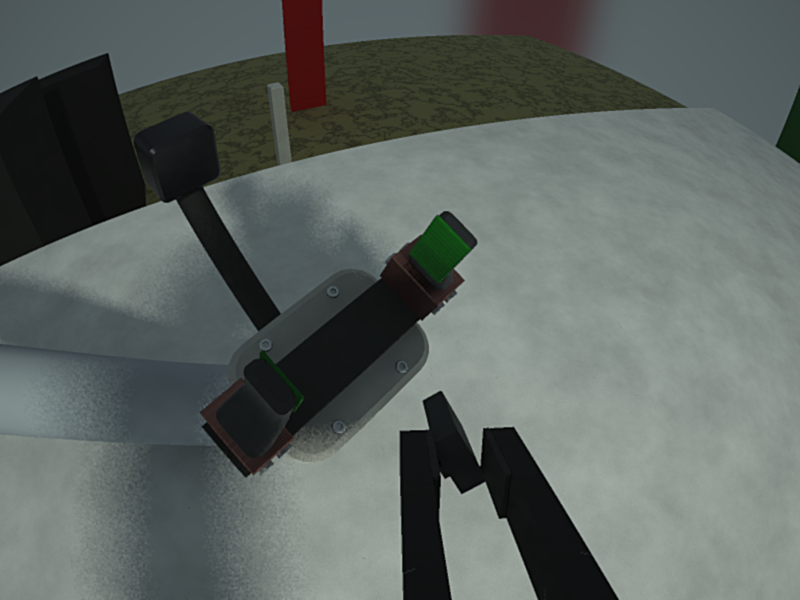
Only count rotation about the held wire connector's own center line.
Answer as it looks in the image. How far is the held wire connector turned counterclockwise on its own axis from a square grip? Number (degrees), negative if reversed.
30
